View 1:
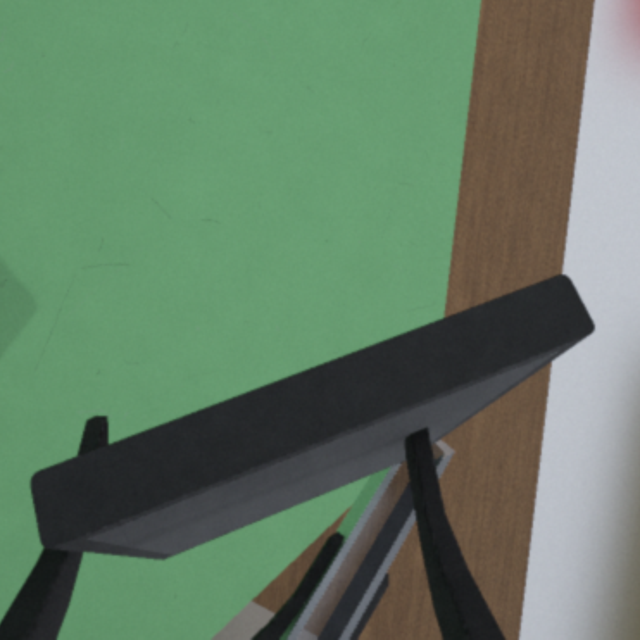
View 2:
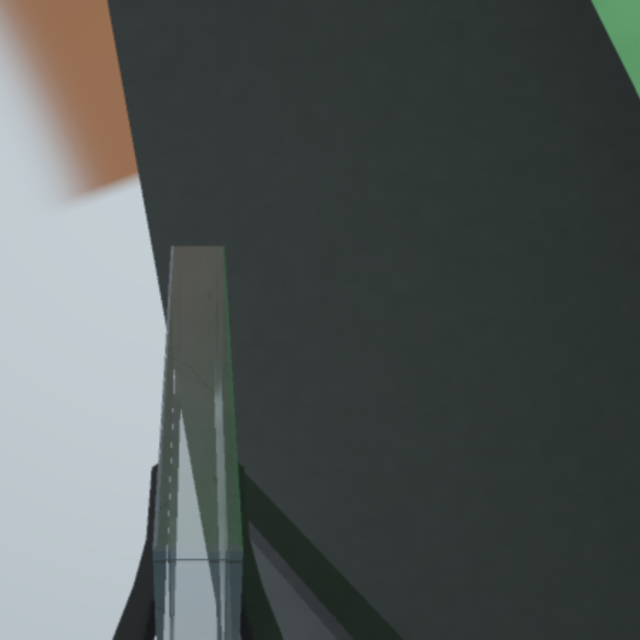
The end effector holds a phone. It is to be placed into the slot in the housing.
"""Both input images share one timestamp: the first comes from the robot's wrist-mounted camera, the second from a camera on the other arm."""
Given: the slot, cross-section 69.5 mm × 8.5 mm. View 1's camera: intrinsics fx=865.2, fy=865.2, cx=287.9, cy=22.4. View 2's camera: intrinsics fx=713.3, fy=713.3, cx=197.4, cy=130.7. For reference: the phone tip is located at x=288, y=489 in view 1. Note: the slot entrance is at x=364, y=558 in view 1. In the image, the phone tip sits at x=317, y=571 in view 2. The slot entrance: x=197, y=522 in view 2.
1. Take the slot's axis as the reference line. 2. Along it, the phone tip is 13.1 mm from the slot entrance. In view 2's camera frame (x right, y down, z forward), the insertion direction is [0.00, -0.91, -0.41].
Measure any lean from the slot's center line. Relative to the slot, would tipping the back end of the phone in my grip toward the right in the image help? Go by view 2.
No

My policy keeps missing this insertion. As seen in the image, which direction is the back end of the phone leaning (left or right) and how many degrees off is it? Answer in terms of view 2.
Right, 2 degrees

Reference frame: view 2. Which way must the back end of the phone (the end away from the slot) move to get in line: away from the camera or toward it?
Away from the camera

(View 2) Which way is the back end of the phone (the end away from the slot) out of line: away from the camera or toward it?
Toward it

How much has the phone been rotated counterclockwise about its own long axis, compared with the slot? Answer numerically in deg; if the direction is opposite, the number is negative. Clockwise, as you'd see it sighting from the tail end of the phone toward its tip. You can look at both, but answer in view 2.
-33

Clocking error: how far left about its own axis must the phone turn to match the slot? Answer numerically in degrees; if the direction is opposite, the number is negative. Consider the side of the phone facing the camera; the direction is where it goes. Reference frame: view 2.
+33

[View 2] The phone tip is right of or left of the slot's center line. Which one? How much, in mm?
right, 25 mm

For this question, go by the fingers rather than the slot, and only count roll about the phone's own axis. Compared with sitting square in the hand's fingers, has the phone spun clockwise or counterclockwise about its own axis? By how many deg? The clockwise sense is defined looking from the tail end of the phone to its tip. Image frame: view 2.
counterclockwise, 21 degrees
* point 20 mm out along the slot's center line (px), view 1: x=380, y=551
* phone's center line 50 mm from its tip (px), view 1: x=296, y=470
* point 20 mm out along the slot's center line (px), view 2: x=197, y=584
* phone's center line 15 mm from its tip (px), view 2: x=315, y=623
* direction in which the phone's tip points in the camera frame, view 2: [-0.03, -0.95, -0.32]
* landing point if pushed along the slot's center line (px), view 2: x=321, y=529
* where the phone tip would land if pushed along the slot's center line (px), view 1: x=282, y=497
